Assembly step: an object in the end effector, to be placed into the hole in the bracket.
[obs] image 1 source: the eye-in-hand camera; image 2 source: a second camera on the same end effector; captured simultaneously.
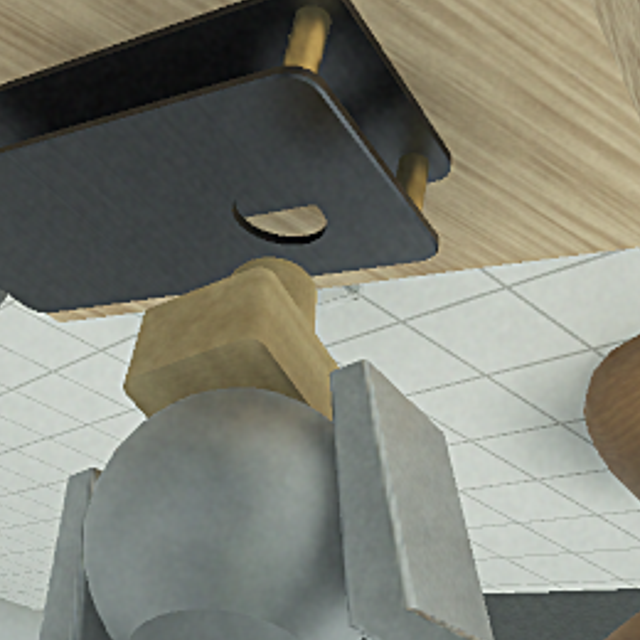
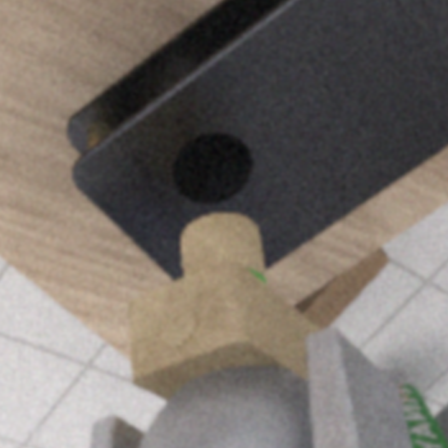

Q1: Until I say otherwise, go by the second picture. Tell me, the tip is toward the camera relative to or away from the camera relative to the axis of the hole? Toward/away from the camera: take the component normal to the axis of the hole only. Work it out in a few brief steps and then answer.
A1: The second picture: tip at (219, 235), hole at (213, 169)
The first picture: tip at (272, 291), hole at (278, 218)
Let g be the gap along the axis, d the offset away from the second picture's camera, and s the offset to the right in the second picture
s ≈ -3.0 mm
In the second picture it looks 10.5 mm out along the axis: 0.54 g + 0.84 d + 0.02 s = 10.5
In the first picture it looks 10.4 mm out along the axis: 0.84 g - 0.51 d + 0.21 s = 10.4
Solving: g = 14.9 mm, d = 3.0 mm
Answer: Away
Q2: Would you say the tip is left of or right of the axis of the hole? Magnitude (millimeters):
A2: Left, 3.0 mm
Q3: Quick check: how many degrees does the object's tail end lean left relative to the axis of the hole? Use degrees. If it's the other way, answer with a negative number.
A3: 11
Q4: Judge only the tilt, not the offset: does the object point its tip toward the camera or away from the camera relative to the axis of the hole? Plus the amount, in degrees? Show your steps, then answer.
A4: Tip at (219, 235)
30 mm back along its center line: (241, 403)
If it were straight, that would be at (265, 359)
The difference has a component of 42.4 px away from the camera
At about 4.71 px/mm, that's 42.4 / 4.71 = 9.0 mm
Its tail end leans asin(9.0 / 30) = 17° that way, so its tip points toward the camera
Answer: Toward, 17 degrees
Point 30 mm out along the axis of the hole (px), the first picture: (234, 393)
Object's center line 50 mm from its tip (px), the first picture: (229, 602)
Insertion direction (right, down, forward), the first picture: [0.22, -0.85, 0.48]
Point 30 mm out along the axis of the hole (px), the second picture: (253, 271)
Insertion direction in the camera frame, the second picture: [-0.23, -0.61, 0.76]
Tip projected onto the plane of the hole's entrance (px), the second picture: (202, 188)
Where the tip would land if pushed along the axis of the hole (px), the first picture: (292, 207)
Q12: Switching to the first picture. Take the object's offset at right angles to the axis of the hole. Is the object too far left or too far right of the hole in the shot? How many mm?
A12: Right, 1.6 mm
